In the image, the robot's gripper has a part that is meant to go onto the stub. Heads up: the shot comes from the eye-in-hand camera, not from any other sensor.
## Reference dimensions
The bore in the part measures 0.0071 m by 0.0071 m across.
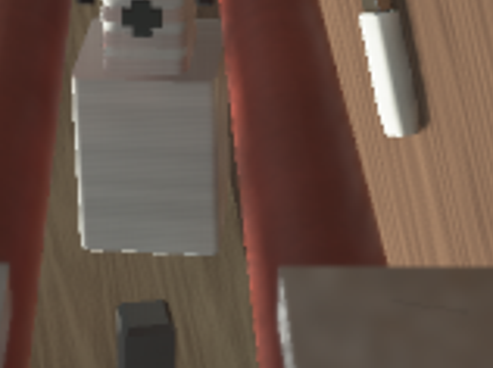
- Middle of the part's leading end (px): (157, 215)
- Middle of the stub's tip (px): (146, 313)
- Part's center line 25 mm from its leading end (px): (150, 34)
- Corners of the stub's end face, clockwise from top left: (122, 302), (163, 298), (171, 324), (128, 328)
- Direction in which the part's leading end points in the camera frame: [0.04, 0.95, 0.31]
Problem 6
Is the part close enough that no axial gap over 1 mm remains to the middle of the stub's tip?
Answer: No
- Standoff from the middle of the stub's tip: 11.7 mm
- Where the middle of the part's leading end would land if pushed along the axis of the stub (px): (157, 295)
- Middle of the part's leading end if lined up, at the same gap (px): (146, 232)
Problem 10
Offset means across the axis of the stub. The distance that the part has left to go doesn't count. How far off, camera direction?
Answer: 3.7 mm too far from the camera.
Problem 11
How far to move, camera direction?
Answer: 3.7 mm toward the camera.
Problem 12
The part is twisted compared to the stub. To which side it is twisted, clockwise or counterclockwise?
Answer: Clockwise
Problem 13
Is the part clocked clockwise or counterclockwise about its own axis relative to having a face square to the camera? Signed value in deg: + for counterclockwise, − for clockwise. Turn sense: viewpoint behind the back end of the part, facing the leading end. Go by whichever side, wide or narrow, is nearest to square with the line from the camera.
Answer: -8
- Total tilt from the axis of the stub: 2°
